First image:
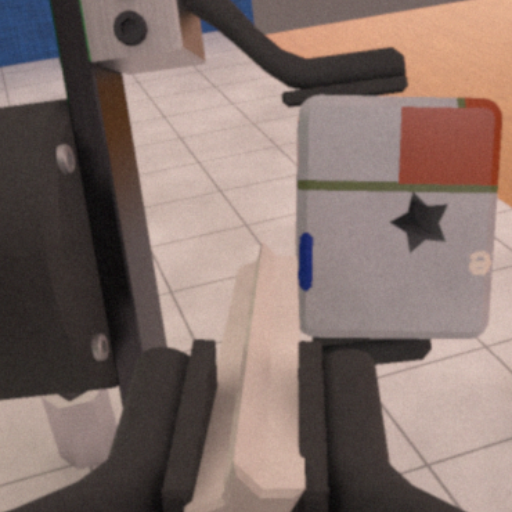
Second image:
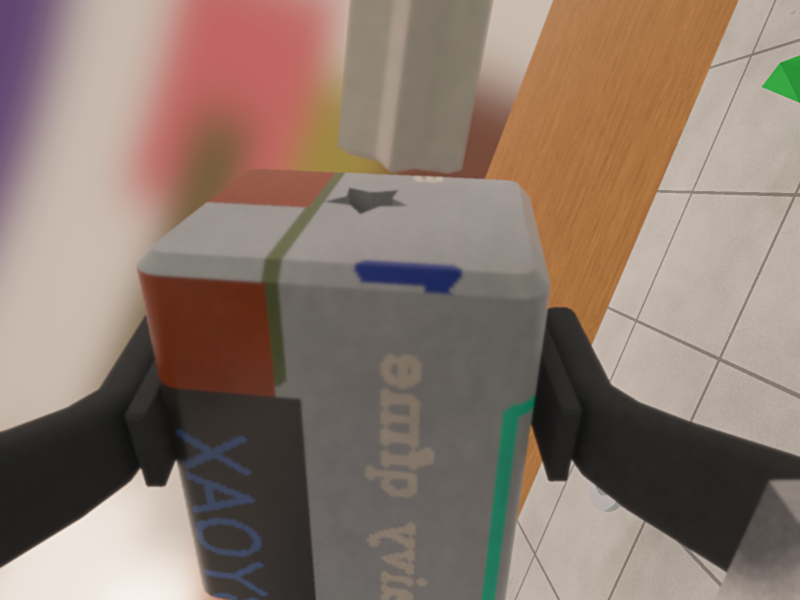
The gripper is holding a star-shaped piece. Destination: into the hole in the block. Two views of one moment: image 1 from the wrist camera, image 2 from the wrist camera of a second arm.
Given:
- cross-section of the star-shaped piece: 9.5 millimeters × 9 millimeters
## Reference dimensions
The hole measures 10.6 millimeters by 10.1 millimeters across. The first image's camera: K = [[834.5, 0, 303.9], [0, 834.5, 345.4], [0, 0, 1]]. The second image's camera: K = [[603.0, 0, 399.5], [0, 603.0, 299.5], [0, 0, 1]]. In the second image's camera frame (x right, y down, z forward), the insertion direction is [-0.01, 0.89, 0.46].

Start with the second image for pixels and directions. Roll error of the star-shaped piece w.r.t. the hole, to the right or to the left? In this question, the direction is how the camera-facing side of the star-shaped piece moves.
Left

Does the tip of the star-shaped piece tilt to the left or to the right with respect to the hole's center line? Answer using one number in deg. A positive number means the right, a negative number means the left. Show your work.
Tip at (401, 159)
10 mm back along its center line: (421, 17)
If it were straight, that would be at (404, 16)
The difference has a component of 17.4 px to the right
At about 14.42 px/mm, that's 17.4 / 14.42 = 1.2 mm
Its back end leans asin(1.2 / 10) = 7° that way, so its tip points to the left
Answer: -7

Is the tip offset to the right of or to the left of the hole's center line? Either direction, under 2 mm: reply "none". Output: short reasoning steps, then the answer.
Tip at (401, 159), hole at (368, 199)
Gap along the axis ≈ 11.7 mm
Pushed straight in, it lands at (399, 295)
Its miss has a component of 30.4 px to the right
Scale that way ≈ 9.51 px/mm
Offset = 30.4 / 9.51 = 3.2 mm
Answer: Right

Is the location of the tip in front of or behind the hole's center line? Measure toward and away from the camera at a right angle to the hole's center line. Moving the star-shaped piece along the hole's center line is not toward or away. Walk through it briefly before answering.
Tip at (401, 159), hole at (368, 199)
Gap along the axis ≈ 11.7 mm
Pushed straight in, it lands at (399, 295)
Its miss has a component of 92.8 px toward the viewer
Scale that way ≈ 3.52 px/mm
Offset = 92.8 / 3.52 = 26.4 mm
Answer: In front

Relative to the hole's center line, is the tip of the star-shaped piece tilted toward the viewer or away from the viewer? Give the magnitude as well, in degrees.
Away, 1°
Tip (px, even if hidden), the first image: (269, 270)
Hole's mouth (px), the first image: (421, 222)
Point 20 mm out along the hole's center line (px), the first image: (441, 234)
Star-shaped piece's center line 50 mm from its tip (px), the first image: (259, 395)
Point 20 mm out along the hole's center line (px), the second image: (366, 22)
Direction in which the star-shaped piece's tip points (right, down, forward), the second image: [-0.14, 0.88, 0.46]
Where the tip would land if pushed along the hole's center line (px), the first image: (271, 261)

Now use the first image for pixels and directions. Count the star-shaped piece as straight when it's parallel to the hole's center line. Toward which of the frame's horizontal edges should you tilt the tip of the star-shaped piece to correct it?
Toward the bottom edge
